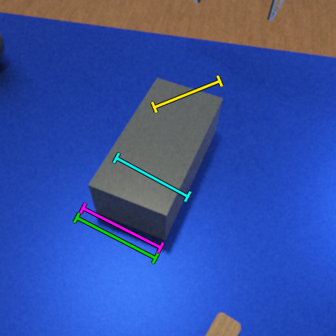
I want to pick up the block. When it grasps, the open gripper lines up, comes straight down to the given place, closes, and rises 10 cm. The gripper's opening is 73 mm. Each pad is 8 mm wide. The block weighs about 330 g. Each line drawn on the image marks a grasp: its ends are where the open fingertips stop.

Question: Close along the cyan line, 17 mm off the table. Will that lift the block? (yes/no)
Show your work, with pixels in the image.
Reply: Open fingertips: (116, 158) and (187, 196)
Way in: clear.
The fingers overlap it by 27 mm from their tips.
Width at the pads: 65 mm
Once gripped, the pads press on it about 10° from head-on.
Weight: about 330 g
Center of mass: (160, 154), 22 mm horizontally from the middle of where it's gripped
The pads can hold that.
Answer: yes
